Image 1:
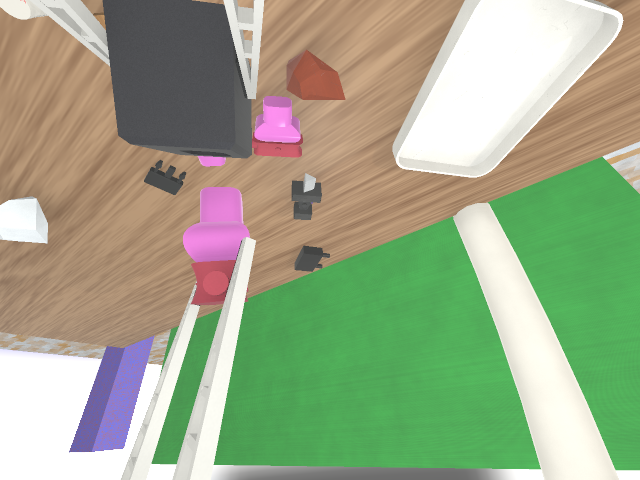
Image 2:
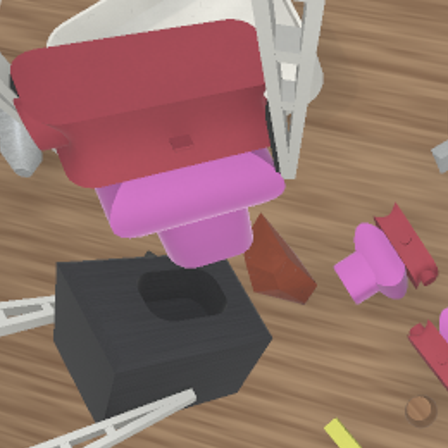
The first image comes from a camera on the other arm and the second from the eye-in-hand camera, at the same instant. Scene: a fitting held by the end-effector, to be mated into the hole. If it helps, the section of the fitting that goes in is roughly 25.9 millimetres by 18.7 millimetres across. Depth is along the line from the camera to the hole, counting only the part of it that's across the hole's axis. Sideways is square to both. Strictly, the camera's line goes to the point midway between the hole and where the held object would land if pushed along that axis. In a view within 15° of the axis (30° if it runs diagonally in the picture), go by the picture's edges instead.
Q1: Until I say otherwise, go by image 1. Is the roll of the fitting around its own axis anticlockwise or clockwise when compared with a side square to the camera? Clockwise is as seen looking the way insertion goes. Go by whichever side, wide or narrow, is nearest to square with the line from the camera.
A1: anticlockwise
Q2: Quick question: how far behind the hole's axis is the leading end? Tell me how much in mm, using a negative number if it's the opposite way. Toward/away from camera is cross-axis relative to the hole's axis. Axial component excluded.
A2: 4.0
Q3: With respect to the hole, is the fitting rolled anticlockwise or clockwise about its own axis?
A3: clockwise
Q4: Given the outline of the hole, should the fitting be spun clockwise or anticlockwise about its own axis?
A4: anticlockwise
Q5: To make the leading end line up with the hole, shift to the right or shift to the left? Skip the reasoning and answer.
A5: left
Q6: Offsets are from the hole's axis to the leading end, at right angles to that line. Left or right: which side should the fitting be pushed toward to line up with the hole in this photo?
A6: left
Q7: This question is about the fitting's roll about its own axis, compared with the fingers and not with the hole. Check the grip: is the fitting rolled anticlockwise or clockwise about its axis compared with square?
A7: anticlockwise
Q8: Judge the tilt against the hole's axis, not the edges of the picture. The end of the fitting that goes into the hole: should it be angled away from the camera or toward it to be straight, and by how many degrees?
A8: Toward the camera, 27°
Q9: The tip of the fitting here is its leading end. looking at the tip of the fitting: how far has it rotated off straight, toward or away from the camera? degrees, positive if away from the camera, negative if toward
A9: +27°
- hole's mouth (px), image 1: (207, 153)
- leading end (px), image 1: (222, 197)
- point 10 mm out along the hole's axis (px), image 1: (208, 175)
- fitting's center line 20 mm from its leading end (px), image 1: (223, 235)
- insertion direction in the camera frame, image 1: [0.04, -0.97, -0.22]
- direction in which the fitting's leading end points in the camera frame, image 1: [-0.10, -0.97, 0.22]
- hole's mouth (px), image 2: (184, 293)
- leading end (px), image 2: (208, 238)
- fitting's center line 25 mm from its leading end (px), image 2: (186, 173)
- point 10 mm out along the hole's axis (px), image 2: (191, 274)
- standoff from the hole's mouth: 20.2 mm
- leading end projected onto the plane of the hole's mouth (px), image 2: (192, 279)
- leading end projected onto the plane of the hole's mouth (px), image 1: (221, 155)
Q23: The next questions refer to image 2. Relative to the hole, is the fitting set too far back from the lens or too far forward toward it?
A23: Too far back from the lens, 7.2 mm.
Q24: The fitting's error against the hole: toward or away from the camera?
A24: Away
